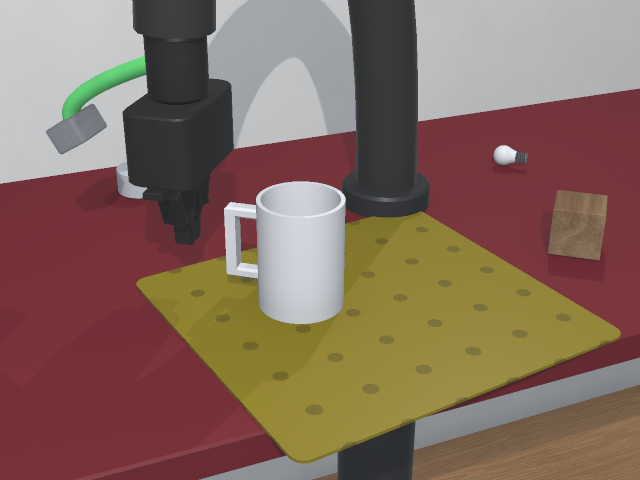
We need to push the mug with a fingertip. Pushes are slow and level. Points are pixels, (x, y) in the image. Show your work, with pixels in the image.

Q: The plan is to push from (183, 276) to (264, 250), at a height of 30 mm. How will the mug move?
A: Center of mass: (293, 257)
Looking along the push, its line passes 42 mm left of the center of mass.
Pushing on the left turns it clockwise.
Answer: It slides, and turns clockwise by about 45° (seen from above).
